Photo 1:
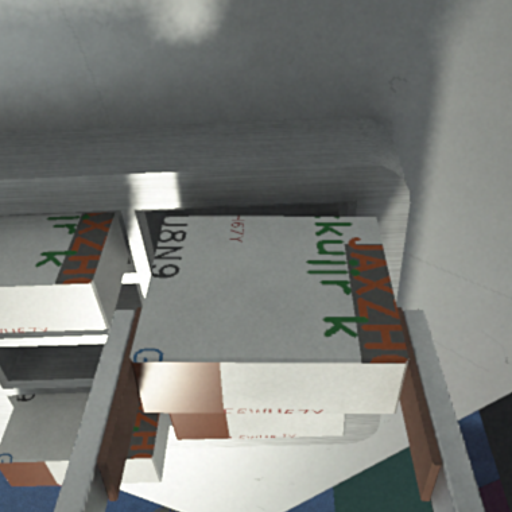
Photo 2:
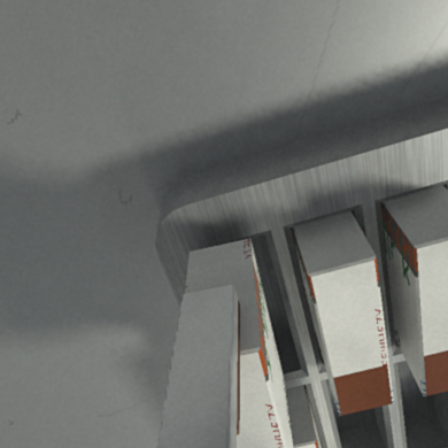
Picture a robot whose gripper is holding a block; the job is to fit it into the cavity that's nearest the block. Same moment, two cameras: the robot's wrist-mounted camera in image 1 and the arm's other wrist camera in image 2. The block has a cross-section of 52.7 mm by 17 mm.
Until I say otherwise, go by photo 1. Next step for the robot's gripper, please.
Twist the block 3 degrees counterclockwise, as seen from its rear end. Move the block 6.0 mm left and 4.6 mm away from the camera. Then guide it straight in.
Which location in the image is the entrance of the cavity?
(248, 238)
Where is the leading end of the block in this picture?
(270, 242)
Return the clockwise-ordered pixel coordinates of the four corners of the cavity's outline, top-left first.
(143, 215), (349, 206), (346, 260), (155, 267)
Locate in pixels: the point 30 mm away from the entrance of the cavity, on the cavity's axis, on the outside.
(244, 319)
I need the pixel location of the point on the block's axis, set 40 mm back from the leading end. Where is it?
(269, 360)
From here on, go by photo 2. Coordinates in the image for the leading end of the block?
(241, 320)
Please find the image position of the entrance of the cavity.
(257, 319)
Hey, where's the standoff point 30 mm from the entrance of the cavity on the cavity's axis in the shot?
(266, 382)
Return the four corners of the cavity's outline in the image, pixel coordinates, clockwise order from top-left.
(203, 255), (265, 237), (302, 373), (251, 385)
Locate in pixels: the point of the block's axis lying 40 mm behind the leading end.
(245, 417)
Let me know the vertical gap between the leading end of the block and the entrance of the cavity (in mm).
6.9 mm
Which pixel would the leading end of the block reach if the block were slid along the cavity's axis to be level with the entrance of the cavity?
(240, 307)
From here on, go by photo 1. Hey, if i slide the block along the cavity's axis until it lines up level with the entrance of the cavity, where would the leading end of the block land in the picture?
(270, 225)
